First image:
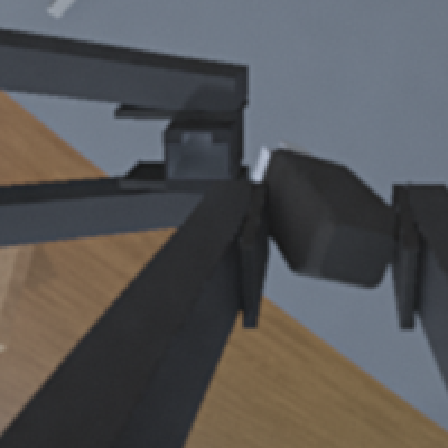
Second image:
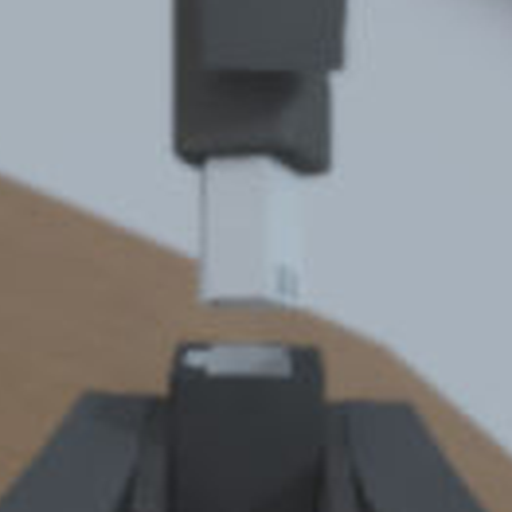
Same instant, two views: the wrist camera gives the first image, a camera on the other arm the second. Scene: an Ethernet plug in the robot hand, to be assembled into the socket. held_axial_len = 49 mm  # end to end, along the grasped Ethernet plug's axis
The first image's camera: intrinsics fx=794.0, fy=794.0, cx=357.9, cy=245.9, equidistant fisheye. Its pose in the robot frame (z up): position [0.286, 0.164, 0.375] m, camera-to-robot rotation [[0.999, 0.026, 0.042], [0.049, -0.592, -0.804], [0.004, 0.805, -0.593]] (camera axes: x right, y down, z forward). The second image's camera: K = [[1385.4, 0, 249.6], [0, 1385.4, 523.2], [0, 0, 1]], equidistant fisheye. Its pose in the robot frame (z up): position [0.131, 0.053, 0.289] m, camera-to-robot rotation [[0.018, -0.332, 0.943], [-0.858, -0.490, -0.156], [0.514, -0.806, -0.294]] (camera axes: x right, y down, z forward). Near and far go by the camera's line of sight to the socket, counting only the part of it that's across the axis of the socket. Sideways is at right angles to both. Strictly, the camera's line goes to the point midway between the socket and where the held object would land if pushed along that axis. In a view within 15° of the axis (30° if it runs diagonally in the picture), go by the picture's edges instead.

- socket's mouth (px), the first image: x=197, y=161
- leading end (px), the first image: x=284, y=168
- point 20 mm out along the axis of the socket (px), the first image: x=180, y=194
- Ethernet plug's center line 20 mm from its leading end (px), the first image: x=308, y=197
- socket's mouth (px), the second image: x=248, y=359
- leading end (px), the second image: x=256, y=304
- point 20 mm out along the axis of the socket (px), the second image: x=254, y=146
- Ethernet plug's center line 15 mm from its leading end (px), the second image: x=254, y=166
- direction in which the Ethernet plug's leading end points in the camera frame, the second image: [0.01, 1.00, 0.05]
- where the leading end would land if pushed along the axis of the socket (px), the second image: x=256, y=322
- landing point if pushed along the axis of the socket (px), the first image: x=284, y=165

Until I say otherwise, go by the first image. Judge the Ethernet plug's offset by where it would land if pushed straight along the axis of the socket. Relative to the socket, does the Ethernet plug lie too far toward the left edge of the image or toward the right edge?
It lies too far toward the right edge.

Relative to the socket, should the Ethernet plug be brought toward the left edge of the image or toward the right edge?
It should be brought toward the left edge.

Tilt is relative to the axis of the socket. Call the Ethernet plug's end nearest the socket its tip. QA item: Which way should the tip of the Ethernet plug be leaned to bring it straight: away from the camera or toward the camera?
The tip should be leaned 8° toward the camera.

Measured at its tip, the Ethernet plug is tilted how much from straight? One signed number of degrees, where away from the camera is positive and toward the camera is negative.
+8°

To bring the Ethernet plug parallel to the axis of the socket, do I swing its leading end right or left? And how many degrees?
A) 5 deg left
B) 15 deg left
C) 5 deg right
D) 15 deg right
D

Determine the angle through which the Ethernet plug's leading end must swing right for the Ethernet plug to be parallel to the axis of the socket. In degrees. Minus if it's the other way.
15

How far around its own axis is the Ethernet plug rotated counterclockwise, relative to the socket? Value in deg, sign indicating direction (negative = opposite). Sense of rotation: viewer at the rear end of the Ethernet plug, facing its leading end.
-19

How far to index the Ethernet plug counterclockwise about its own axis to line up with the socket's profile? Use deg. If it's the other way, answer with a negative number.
19

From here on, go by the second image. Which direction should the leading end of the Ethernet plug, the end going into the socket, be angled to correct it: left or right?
left

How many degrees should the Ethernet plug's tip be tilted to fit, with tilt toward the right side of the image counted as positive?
-3°
